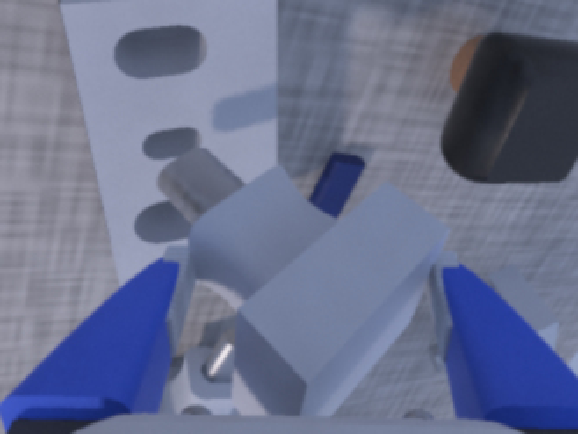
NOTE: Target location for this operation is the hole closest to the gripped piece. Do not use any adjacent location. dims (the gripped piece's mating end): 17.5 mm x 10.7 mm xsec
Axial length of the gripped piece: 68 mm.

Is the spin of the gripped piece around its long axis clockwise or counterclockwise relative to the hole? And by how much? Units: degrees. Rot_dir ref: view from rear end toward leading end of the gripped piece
0 deg
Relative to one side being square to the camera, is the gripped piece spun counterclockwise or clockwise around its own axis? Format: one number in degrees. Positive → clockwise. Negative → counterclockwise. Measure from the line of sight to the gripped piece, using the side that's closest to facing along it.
27
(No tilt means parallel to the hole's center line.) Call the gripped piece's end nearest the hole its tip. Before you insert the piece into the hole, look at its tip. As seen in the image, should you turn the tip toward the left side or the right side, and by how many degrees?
The right side, 28 degrees
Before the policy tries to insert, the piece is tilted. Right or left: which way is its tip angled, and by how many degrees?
Left, 28 degrees
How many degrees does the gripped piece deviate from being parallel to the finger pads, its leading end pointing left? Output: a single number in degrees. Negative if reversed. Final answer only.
47
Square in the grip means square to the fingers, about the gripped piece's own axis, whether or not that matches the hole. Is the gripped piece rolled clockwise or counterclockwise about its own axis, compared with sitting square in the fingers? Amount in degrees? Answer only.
clockwise, 8 deg
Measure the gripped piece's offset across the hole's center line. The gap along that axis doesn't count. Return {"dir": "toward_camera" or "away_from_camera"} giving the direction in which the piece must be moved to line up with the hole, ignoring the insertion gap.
{"dir": "away_from_camera"}
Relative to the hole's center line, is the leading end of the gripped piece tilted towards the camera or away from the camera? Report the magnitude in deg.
towards, 11 deg
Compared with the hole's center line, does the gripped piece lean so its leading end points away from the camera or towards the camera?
towards
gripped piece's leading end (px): [182, 167]
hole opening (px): [172, 143]
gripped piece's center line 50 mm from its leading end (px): [310, 289]
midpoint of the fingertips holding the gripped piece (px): [310, 265]
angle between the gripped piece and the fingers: 50 deg
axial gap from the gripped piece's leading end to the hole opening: 13.6 mm
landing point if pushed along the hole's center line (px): [176, 139]
